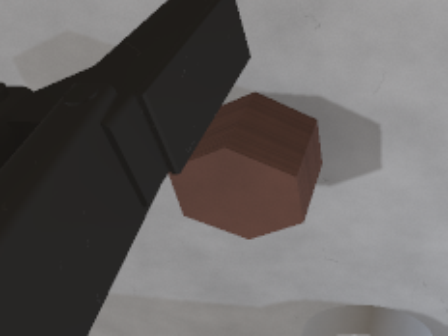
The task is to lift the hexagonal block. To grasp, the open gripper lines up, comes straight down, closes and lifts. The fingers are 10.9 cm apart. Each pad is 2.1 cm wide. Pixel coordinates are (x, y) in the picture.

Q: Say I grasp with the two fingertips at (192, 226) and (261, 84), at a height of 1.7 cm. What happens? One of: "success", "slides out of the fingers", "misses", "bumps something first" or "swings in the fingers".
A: success
